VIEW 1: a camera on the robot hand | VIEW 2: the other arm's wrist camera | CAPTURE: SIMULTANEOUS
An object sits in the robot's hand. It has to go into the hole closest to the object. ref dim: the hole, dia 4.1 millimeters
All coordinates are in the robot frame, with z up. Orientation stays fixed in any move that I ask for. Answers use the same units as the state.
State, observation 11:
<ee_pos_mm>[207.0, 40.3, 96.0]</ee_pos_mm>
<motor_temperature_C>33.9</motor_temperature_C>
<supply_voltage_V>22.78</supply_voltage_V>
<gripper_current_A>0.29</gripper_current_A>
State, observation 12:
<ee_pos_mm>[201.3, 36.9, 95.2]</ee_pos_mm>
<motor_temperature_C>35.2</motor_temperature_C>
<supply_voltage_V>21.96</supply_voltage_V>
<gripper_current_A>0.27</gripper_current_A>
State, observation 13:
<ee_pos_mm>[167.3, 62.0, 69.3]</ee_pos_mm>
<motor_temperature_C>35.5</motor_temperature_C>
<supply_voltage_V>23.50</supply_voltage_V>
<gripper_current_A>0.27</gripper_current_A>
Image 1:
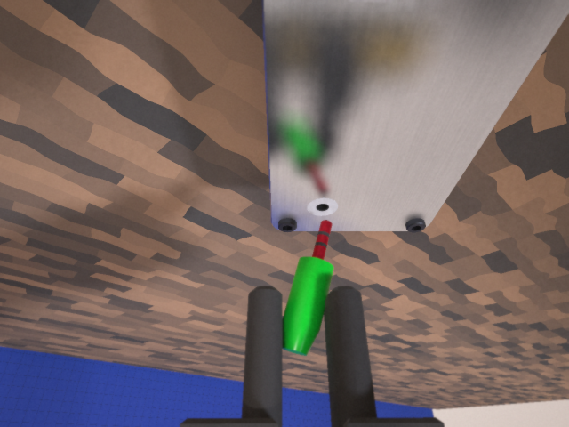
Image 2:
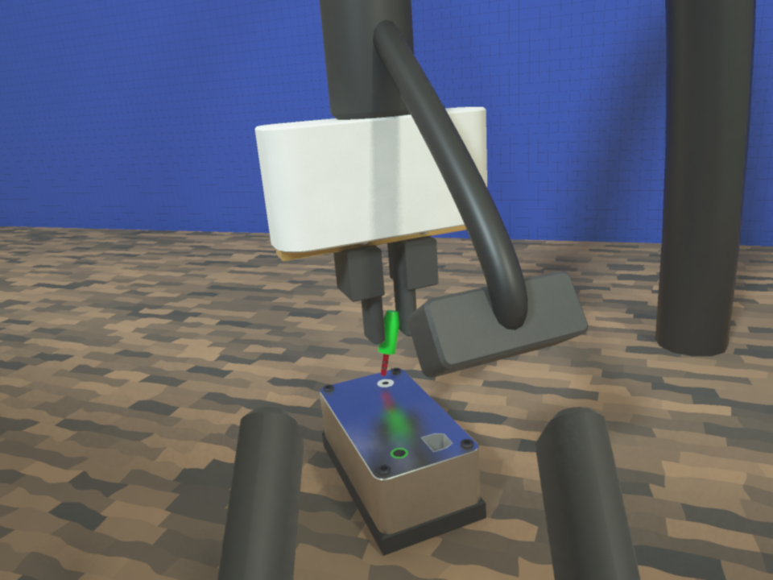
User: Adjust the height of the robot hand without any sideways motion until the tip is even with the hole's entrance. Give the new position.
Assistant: [167.3, 62.0, 63.9]
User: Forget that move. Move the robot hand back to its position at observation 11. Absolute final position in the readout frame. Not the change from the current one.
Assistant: [207.0, 40.3, 96.0]
